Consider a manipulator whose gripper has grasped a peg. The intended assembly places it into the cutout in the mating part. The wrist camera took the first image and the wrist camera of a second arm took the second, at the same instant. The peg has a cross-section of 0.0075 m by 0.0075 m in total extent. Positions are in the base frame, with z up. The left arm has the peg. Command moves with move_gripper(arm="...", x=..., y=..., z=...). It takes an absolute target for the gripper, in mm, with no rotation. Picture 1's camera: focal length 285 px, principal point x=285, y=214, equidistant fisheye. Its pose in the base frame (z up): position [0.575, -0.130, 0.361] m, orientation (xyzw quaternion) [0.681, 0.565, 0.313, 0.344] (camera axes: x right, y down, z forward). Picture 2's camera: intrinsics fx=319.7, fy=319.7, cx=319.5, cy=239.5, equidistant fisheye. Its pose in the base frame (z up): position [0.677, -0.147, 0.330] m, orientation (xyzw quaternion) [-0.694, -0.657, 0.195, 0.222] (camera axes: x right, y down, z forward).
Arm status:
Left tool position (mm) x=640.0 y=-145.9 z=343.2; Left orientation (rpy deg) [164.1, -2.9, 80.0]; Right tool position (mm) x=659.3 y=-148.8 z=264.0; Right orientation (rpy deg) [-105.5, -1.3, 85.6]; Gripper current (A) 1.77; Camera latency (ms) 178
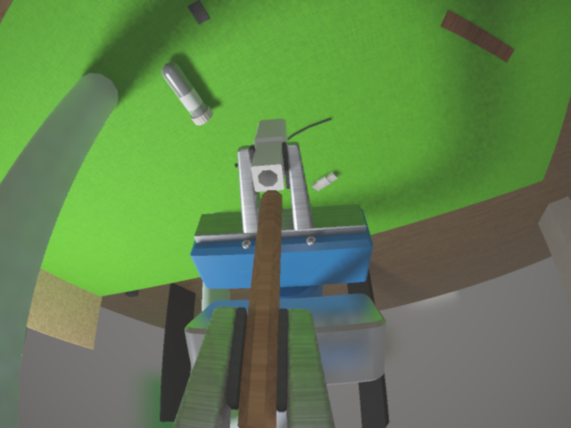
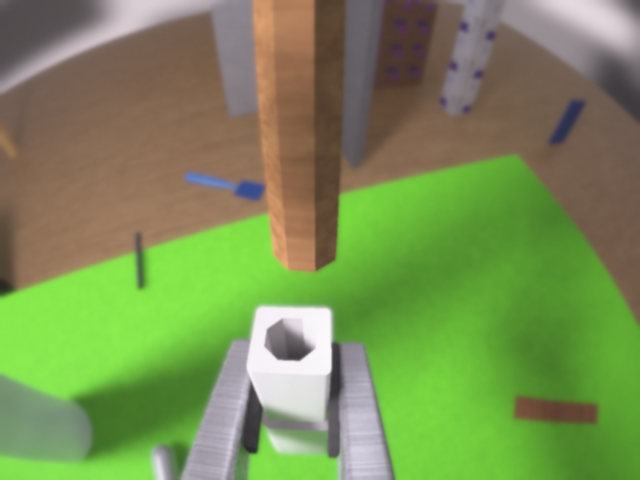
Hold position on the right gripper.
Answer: move_gripper(arm="right", x=659.3, y=-148.8, z=264.0)
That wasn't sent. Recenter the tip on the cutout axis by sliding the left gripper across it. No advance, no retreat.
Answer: move_gripper(arm="left", x=641.7, y=-148.9, z=343.7)
